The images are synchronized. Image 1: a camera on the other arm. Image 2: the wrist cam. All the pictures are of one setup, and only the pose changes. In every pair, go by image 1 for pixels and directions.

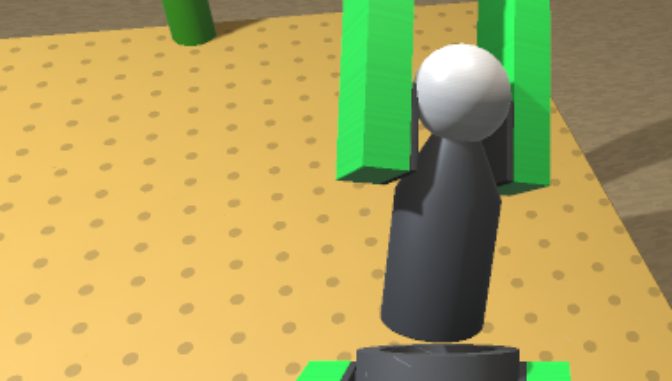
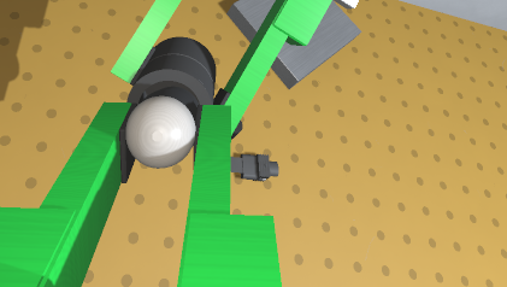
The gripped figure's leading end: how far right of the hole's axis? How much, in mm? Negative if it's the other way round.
-1.9
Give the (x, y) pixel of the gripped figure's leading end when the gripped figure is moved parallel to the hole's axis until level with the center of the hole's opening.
[431, 349]

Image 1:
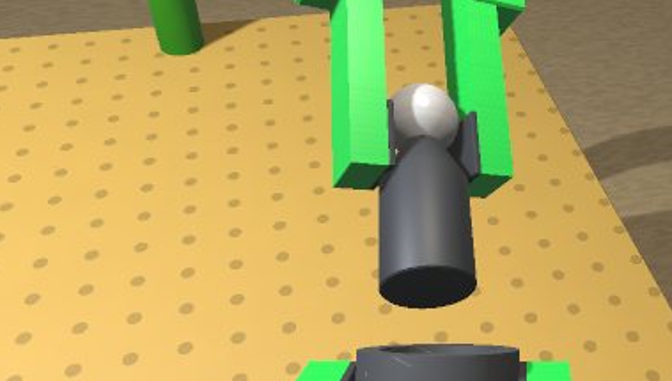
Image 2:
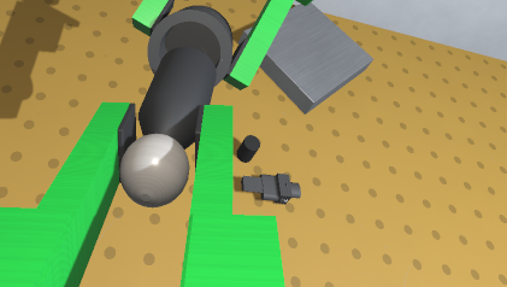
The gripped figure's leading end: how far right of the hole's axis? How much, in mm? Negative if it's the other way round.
-3.2
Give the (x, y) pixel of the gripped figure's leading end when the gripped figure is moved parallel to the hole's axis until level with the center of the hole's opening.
[427, 347]

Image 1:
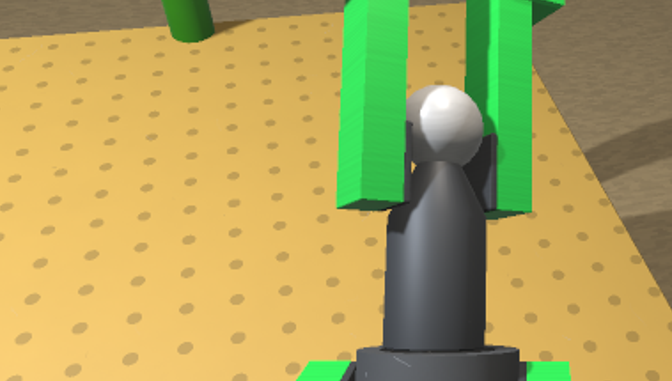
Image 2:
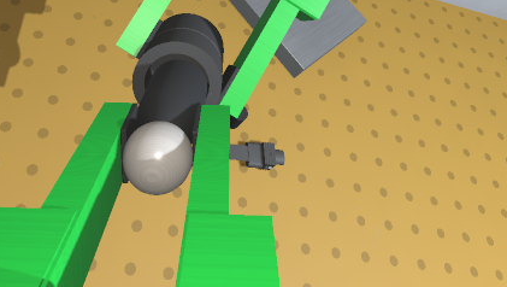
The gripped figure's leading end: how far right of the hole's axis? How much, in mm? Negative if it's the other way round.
-1.3
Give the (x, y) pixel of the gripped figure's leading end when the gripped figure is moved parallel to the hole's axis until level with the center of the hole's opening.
[434, 349]

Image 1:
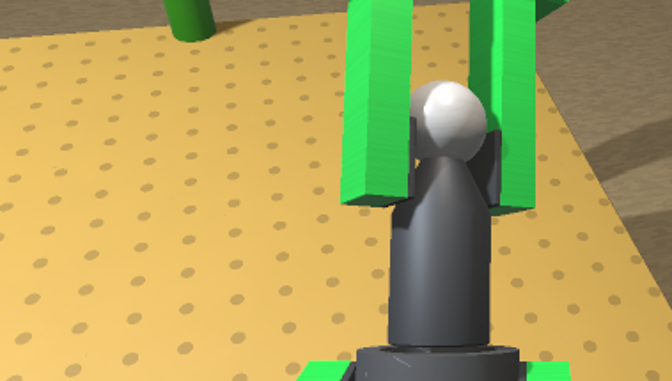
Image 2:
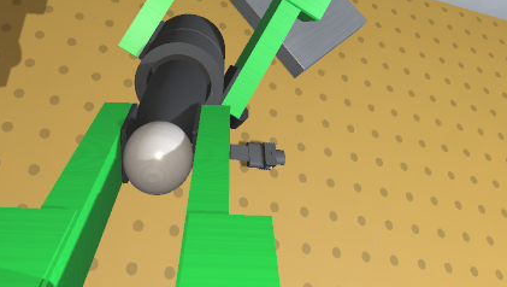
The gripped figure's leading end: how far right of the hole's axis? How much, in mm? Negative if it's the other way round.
0.0
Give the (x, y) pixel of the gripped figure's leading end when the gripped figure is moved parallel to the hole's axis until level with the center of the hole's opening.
[438, 349]

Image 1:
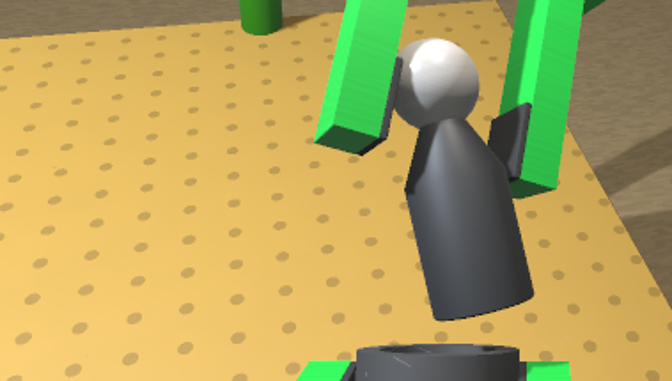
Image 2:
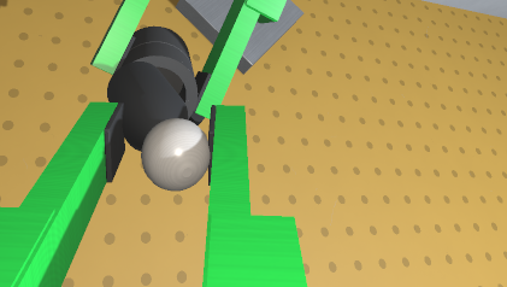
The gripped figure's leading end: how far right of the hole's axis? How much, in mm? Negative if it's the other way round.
11.9
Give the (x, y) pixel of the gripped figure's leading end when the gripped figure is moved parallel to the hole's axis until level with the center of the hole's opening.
[484, 350]

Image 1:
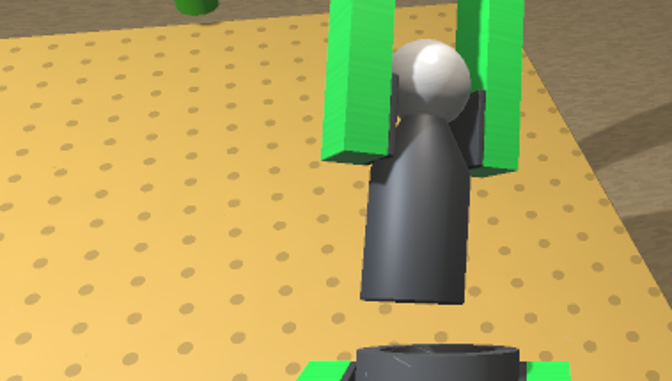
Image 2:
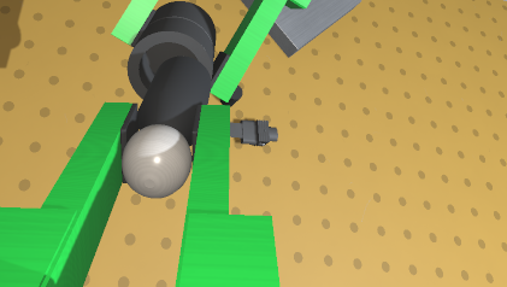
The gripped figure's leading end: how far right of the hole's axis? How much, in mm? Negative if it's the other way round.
-7.2
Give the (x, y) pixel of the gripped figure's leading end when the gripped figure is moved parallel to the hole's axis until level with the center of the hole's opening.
[411, 350]
